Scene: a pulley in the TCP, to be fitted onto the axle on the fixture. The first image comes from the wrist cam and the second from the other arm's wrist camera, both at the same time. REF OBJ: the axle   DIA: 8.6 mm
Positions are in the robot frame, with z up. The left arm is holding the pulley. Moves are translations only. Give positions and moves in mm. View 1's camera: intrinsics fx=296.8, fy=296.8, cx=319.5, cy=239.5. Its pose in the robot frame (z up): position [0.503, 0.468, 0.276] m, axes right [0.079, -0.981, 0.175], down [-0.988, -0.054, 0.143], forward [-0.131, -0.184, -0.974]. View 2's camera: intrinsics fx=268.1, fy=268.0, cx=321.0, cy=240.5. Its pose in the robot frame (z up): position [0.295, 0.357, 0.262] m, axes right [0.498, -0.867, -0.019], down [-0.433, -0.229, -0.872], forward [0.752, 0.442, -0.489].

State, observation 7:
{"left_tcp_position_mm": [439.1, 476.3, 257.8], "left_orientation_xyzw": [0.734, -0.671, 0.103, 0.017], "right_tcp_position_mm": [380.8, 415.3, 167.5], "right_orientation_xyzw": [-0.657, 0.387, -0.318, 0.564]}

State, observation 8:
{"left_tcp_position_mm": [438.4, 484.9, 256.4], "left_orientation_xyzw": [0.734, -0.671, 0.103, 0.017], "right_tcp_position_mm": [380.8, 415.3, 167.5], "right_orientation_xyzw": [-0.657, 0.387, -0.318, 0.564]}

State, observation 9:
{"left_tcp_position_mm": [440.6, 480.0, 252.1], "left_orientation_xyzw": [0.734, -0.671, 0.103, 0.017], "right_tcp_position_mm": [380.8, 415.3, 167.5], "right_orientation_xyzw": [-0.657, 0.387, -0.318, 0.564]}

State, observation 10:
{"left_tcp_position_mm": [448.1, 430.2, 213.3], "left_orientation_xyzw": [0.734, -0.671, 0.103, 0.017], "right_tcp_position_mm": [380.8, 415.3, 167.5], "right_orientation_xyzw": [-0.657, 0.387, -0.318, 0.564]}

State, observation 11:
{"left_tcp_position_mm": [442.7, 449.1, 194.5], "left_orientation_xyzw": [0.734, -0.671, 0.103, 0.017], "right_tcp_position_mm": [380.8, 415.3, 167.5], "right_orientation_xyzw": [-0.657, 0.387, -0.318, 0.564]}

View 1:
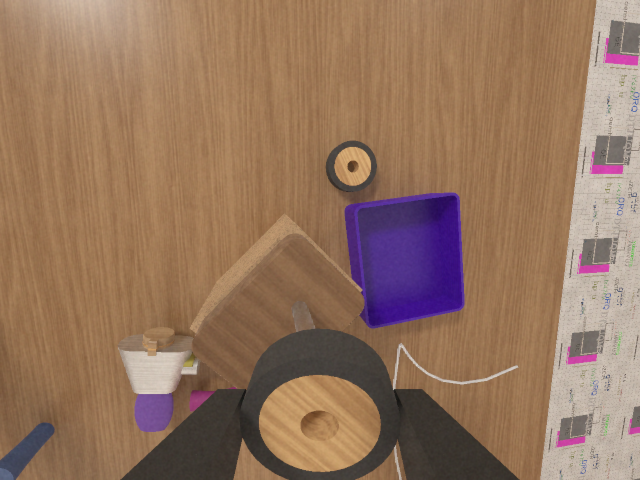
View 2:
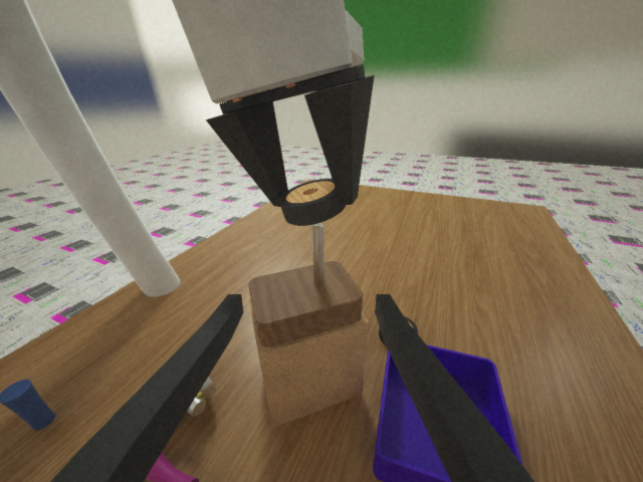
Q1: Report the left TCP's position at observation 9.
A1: [440.6, 480.0, 252.1]
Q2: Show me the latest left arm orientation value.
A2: [0.734, -0.671, 0.103, 0.017]
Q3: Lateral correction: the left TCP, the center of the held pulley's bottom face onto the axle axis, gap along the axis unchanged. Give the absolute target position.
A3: [444.2, 448.9, 194.5]
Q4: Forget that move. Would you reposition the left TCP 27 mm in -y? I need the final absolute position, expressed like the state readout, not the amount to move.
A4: [442.7, 422.1, 194.5]
